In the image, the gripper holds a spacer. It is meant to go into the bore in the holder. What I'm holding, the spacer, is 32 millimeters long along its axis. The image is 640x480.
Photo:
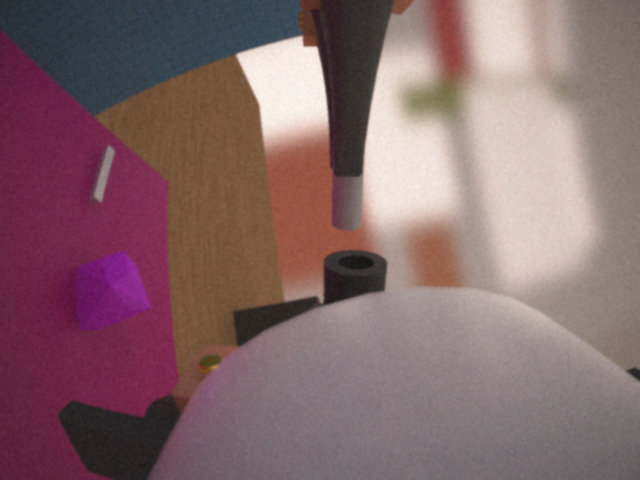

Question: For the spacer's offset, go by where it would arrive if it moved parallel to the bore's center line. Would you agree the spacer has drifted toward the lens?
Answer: No
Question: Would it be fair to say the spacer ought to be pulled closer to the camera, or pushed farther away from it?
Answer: pulled
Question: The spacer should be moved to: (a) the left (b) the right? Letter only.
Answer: b
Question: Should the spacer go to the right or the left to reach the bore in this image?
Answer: The right
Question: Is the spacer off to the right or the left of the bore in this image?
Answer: The left
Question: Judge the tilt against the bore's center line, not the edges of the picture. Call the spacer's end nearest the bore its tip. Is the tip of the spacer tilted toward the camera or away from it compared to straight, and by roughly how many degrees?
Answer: Away from the camera, 9°
